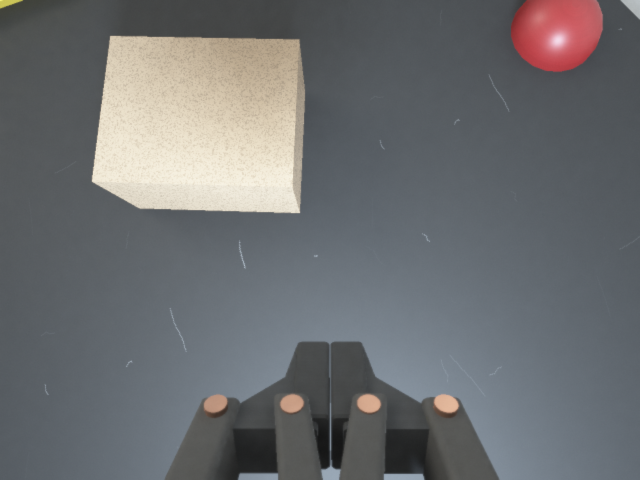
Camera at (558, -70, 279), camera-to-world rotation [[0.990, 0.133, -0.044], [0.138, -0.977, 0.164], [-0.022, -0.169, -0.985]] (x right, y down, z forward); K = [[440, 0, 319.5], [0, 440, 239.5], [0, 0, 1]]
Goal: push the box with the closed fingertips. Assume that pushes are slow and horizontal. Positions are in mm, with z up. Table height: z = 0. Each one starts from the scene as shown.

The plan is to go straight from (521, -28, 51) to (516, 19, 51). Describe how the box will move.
It slides, and turns counterclockwise by about 20° (seen from above).

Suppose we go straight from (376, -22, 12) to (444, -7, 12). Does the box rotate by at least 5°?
Yes
